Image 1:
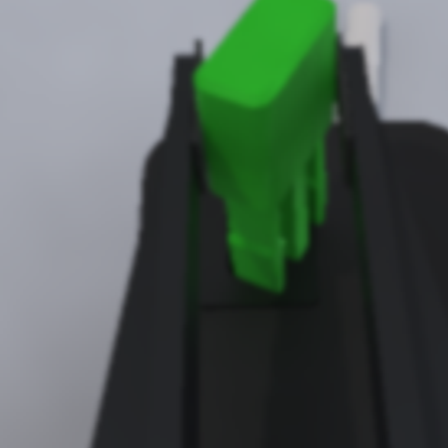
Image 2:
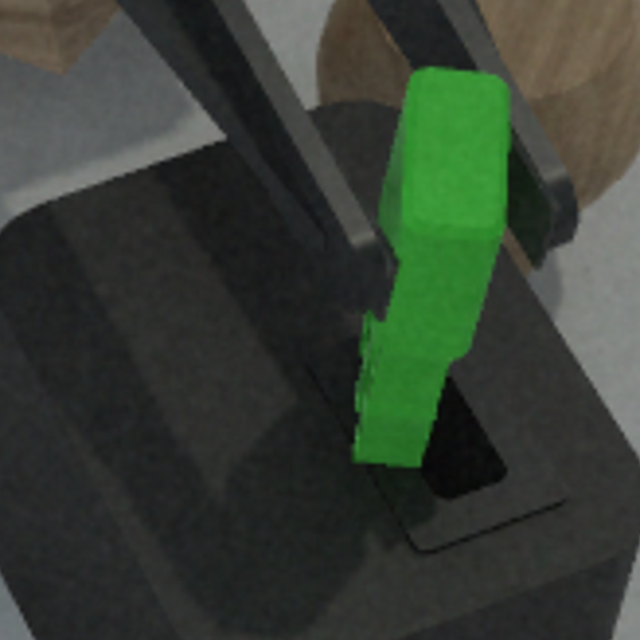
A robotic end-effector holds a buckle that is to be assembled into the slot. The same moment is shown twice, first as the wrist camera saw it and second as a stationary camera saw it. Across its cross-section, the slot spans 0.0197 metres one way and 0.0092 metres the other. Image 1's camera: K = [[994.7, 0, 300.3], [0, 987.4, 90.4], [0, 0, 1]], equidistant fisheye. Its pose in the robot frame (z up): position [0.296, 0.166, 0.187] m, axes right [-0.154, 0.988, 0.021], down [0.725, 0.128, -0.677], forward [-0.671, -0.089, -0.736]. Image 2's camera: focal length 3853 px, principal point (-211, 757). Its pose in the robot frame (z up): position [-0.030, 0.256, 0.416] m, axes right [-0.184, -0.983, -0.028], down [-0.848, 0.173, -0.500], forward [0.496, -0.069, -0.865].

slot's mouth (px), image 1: (256, 226)
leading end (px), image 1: (280, 245)
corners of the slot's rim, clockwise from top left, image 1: (227, 179), (282, 178), (287, 276), (227, 278)
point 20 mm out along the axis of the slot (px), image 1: (254, 149)
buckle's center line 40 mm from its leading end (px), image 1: (269, 68)
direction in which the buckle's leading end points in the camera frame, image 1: [0.02, 0.69, 0.72]
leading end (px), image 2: (389, 404)
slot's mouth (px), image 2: (436, 424)
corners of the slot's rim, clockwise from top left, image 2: (360, 372), (432, 346), (512, 477), (439, 504)
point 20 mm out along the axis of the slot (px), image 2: (457, 318)
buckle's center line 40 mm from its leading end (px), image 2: (448, 183)
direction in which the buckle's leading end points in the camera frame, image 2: [-0.02, 0.50, 0.87]
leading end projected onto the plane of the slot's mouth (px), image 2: (388, 407)
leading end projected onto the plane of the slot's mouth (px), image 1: (280, 247)

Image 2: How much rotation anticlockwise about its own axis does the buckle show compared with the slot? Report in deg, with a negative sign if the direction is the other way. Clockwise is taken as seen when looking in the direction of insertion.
-29

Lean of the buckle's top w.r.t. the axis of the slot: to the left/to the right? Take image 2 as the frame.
right

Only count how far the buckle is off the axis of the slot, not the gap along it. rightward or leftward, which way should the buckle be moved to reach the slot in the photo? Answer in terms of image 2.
rightward

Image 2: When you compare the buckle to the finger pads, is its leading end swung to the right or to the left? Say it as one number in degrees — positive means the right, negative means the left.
0

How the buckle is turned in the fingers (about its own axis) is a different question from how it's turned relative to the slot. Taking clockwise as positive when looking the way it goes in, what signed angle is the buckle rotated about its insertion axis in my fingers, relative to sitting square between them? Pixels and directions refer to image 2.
29°

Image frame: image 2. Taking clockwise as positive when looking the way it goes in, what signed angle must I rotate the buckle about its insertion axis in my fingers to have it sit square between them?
-29°
